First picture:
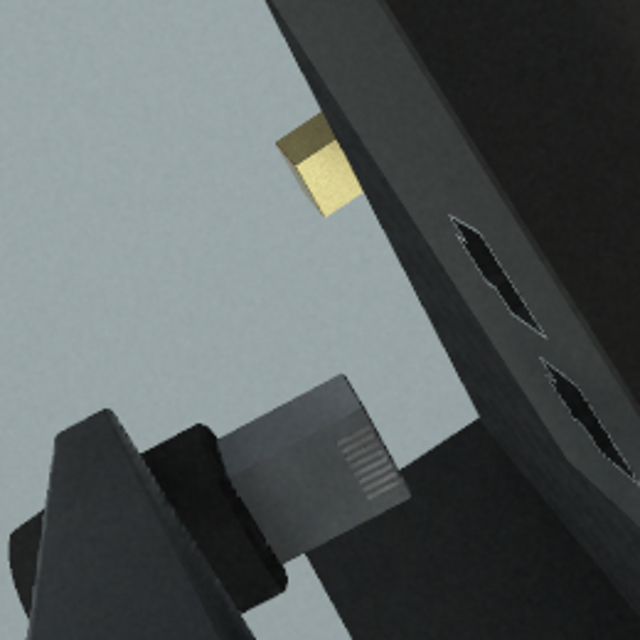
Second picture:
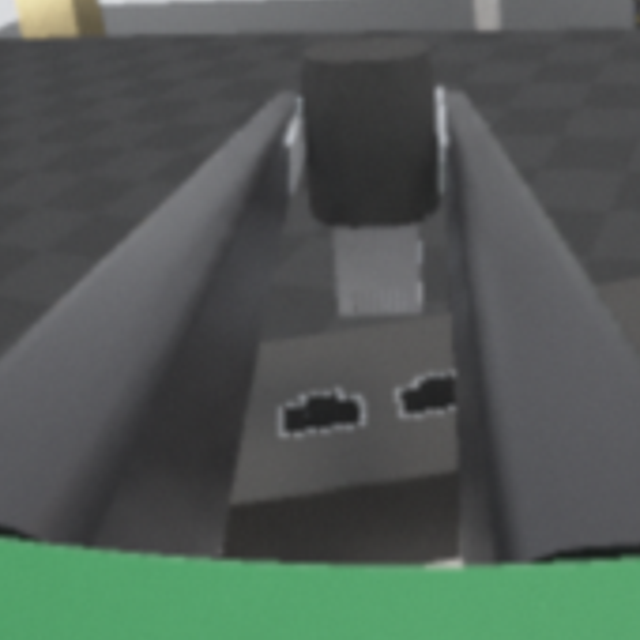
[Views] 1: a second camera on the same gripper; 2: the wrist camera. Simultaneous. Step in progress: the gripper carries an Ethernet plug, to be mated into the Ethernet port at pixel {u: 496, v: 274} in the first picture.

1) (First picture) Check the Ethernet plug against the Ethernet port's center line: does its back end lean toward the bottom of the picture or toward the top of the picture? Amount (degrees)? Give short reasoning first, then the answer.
Leading end at [377, 433]
20 mm back along its center line: [202, 525]
If it were straight, that would be at [212, 542]
The difference has a component of 19.3 px toward the top of the picture
At about 10.67 px/mm, that's 19.3 / 10.67 = 1.8 mm
Its back end leans asin(1.8 / 20) = 5° that way, so its leading end points toward the bottom of the picture
Answer: Up, 5 degrees
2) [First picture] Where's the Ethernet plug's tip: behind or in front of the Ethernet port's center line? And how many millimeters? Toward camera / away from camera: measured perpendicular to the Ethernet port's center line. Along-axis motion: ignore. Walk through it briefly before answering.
The first picture: leading end at [377, 433], Ethernet port at [496, 274]
The second picture: leading end at [381, 304], Ethernet port at [439, 396]
Let g be the gap along the axis, d the offset away from the first picture's camera, and s the offset downward in the first picture
s ≈ 6.2 mm
In the first picture it looks 18.8 mm out along the axis: 0.98 g + 0.18 d - 0.01 s = 18.8
In the second picture it looks -6.7 mm across the axis (right is positive): -0.53 d - 0.85 s = -6.7
Solving: g = 18.8 mm, d = 2.7 mm
Answer: Behind, 2.7 mm
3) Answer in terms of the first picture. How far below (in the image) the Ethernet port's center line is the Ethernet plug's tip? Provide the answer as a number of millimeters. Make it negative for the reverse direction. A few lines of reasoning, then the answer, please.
Leading end at [377, 433], Ethernet port at [496, 274]
Gap along the axis ≈ 18.6 mm
Pushed straight in, it lands at [533, 330]
Its miss has a component of 66.8 px toward the bottom of the picture
Scale that way ≈ 10.75 px/mm
Offset = 66.8 / 10.75 = 6.2 mm
Answer: +6.2
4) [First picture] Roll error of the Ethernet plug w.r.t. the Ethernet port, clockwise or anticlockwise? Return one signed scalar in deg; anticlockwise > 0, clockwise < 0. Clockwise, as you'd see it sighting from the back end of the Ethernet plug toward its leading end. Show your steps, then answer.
Across its leading end, its midline runs from [353, 388] to [401, 476]
Matched to the Ethernet port, that would run from [351, 385] to [404, 480]
So it's rolled about 8° clockwise
Answer: -8
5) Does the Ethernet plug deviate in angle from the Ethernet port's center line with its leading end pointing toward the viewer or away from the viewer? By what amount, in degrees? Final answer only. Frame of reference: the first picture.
0 degrees
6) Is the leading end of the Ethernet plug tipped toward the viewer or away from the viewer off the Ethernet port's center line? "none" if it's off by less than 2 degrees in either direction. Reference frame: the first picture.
none
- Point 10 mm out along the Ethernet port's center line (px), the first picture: [413, 330]
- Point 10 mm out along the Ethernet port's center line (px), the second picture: [432, 343]
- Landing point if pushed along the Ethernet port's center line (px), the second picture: [397, 406]
